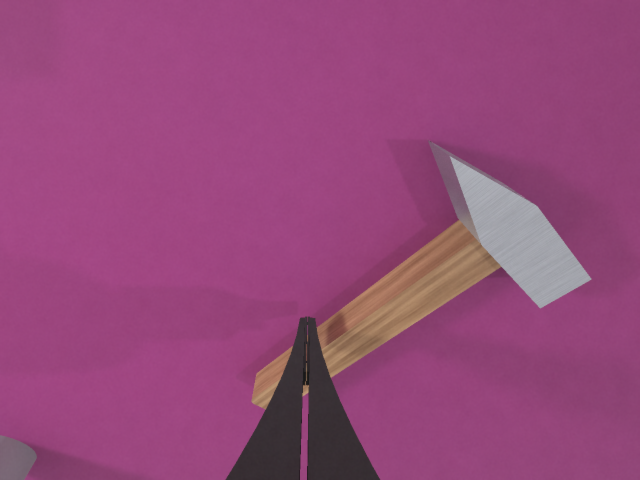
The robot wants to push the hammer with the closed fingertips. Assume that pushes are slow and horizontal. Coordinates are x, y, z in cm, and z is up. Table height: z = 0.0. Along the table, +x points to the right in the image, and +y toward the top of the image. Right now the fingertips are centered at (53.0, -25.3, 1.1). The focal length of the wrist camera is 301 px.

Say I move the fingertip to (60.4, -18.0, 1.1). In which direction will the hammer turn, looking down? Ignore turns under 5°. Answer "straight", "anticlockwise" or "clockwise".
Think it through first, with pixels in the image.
The push goes from (307, 323) to (507, 176).
In the image, it goes mostly right.
The center of mass is at (490, 246).
The push's line passes above the center of mass.
Pushing right, above the center of mass, turns it clockwise.
Answer: clockwise
